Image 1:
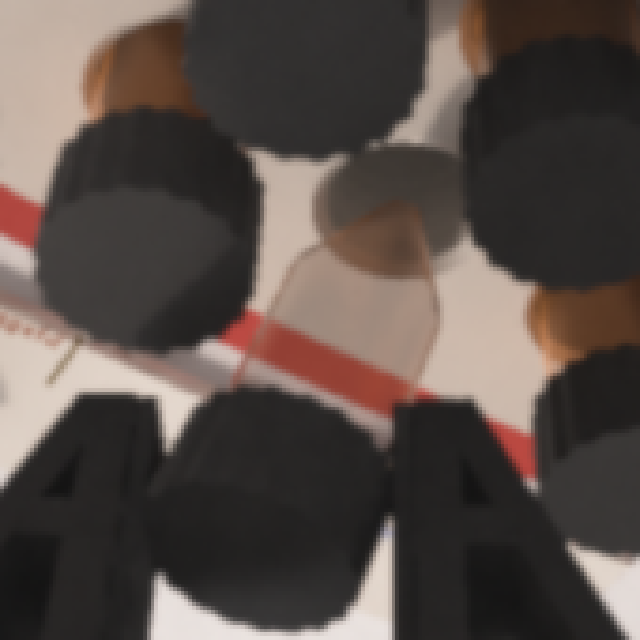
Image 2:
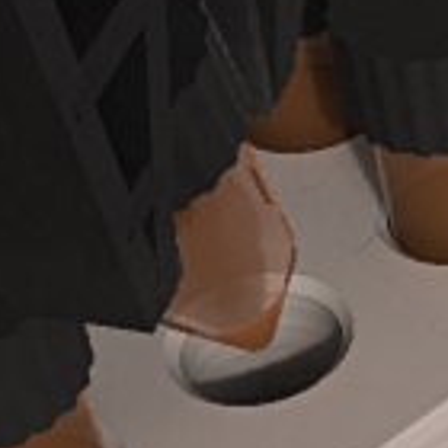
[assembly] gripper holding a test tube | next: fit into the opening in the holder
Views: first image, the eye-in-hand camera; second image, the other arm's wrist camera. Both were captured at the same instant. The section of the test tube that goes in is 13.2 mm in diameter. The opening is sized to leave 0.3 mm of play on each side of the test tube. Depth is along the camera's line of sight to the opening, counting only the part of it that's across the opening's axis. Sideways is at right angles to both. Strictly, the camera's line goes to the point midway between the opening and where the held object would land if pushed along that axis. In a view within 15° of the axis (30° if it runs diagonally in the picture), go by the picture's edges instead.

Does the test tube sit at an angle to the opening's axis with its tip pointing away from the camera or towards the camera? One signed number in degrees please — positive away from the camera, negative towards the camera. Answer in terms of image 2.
14

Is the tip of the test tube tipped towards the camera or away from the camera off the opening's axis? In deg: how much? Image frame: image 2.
14° away

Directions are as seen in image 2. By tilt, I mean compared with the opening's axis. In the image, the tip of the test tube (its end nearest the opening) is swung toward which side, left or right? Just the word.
right

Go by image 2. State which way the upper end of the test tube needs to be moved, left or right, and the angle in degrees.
Right, 8 degrees

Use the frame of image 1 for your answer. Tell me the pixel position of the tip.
(401, 214)

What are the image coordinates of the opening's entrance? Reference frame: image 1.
(404, 211)

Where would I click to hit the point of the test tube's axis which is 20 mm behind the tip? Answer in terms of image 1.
(332, 370)

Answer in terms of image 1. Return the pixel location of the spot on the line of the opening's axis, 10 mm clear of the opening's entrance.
(404, 287)

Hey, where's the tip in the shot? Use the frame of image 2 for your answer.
(255, 334)

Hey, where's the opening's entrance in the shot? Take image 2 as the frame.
(259, 337)

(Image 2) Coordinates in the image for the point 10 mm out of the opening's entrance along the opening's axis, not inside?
(234, 252)

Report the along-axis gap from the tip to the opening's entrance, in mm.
1

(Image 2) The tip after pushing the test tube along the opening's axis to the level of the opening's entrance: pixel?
(256, 339)

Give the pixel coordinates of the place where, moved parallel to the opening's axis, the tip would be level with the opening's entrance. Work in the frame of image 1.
(401, 210)
